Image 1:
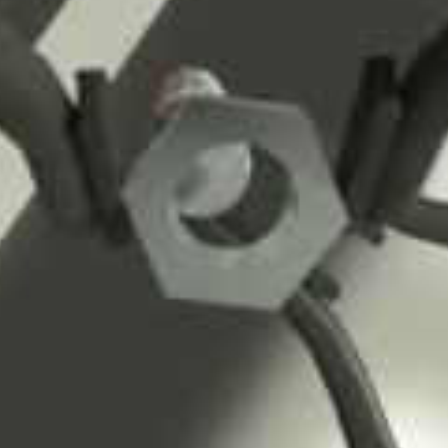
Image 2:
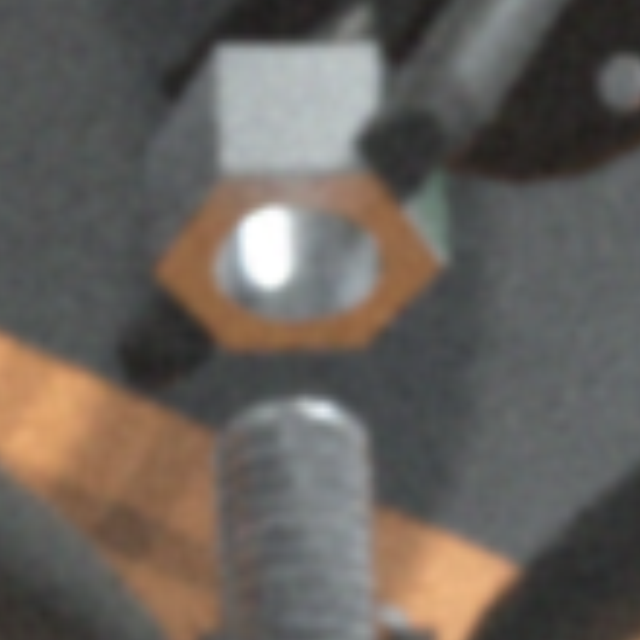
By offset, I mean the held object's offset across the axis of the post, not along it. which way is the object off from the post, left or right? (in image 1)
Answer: right
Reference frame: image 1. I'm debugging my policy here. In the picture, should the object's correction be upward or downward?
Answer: Upward
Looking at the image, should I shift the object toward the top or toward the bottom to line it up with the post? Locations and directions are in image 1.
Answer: Shift it toward the top of the image.
